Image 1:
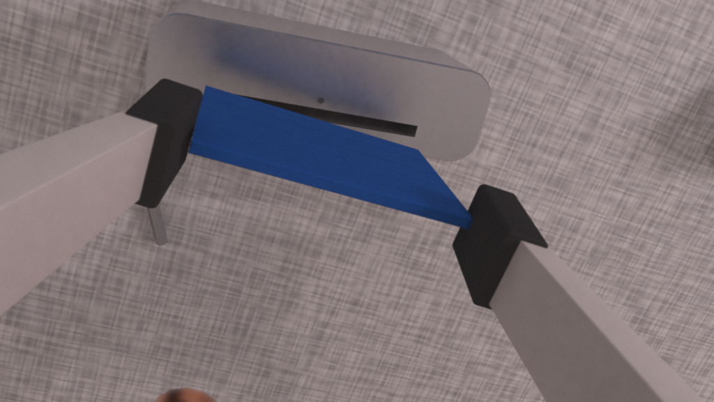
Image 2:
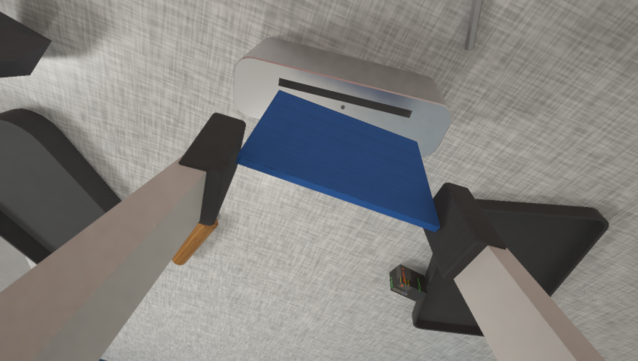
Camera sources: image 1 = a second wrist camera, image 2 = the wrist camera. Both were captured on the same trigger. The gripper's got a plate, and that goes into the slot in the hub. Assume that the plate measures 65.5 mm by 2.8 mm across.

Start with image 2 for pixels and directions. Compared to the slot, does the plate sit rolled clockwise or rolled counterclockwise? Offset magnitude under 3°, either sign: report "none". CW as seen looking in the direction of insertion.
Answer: clockwise
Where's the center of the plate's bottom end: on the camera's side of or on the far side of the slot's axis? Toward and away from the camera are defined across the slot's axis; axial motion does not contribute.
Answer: far side
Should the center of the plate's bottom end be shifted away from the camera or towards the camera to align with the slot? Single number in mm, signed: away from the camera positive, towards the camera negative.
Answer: -2.1
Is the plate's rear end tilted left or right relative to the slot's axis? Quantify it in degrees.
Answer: 0°
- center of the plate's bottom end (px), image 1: (315, 123)
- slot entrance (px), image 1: (318, 114)
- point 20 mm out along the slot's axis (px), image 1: (325, 132)
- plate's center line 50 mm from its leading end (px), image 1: (337, 182)
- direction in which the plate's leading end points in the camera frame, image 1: [-0.16, -0.37, 0.91]
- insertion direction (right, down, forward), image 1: [-0.16, -0.37, 0.91]
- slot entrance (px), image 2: (345, 98)
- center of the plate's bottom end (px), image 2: (348, 118)
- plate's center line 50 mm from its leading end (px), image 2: (341, 189)
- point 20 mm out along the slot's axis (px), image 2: (342, 115)
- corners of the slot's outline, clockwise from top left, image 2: (279, 77), (412, 110), (409, 118), (278, 85)
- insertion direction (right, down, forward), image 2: [0.13, -0.60, 0.79]
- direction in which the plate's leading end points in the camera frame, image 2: [0.13, -0.60, 0.79]
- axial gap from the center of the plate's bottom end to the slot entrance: 18.0 mm
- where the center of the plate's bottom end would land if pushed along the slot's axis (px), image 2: (350, 102)
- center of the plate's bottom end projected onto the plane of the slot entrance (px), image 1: (309, 108)
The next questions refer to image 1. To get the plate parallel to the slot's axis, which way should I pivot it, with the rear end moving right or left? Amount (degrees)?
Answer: 0°
